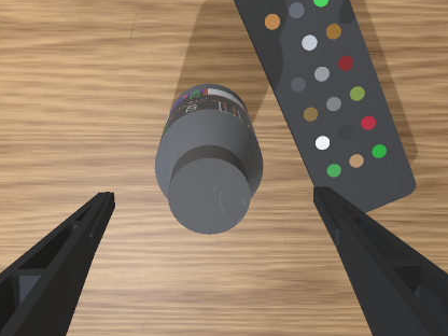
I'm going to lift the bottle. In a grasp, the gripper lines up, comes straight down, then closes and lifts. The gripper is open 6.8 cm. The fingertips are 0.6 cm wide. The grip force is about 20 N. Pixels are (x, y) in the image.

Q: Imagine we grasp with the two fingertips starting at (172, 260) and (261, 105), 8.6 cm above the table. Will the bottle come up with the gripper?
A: Yes
